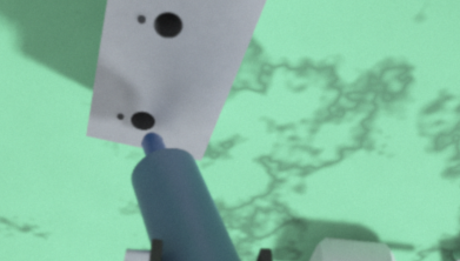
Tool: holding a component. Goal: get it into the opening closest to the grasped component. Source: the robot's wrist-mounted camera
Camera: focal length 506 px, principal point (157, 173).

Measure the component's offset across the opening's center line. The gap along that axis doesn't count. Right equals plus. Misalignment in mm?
2.7 mm
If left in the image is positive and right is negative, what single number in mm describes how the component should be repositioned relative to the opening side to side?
+2.7 mm
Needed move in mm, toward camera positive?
3.0 mm
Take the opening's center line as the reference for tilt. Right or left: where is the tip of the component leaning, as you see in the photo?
left
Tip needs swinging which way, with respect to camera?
Toward the camera.
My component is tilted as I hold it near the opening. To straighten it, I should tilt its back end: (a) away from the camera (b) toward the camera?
a
